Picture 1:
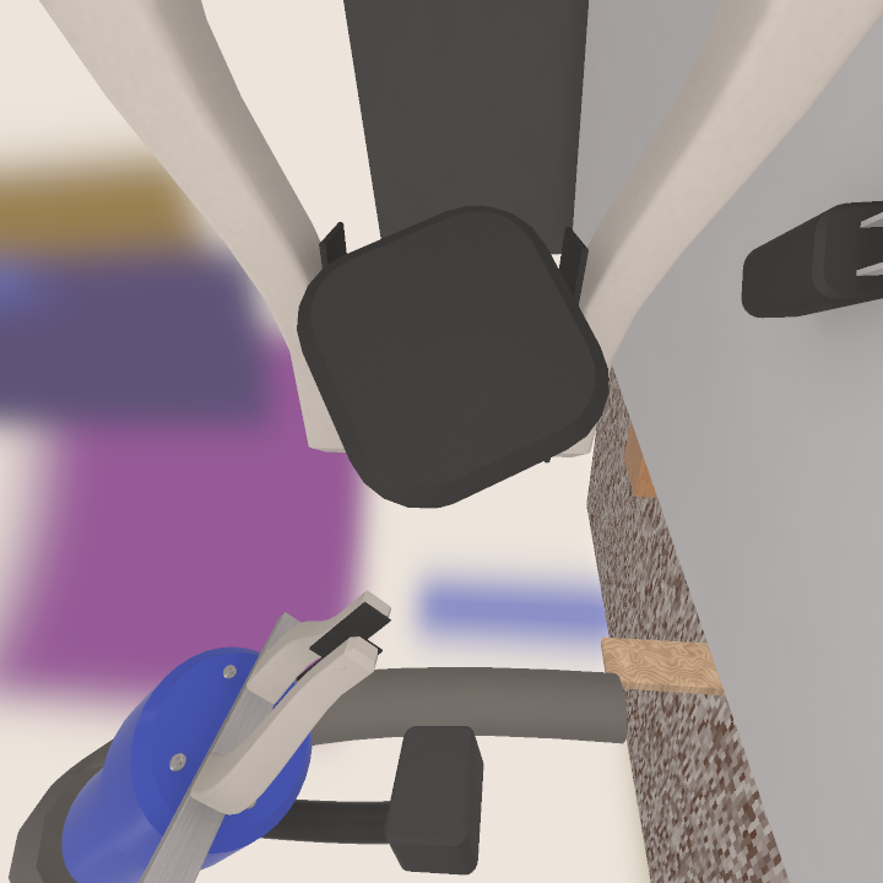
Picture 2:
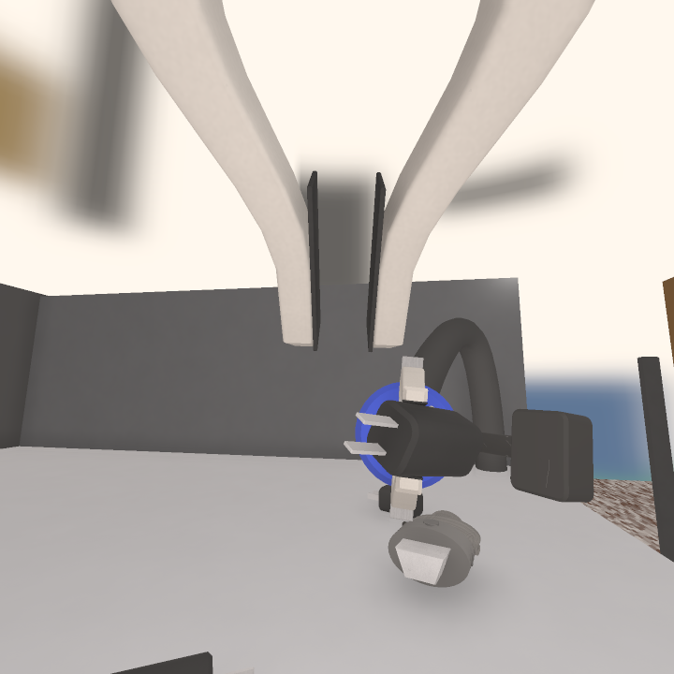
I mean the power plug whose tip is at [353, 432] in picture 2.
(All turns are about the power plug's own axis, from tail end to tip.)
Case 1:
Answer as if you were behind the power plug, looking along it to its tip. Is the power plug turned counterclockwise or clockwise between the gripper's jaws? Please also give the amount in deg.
26.3° counterclockwise
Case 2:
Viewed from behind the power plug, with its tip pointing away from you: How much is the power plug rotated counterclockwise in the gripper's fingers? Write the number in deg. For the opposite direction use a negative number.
26.3
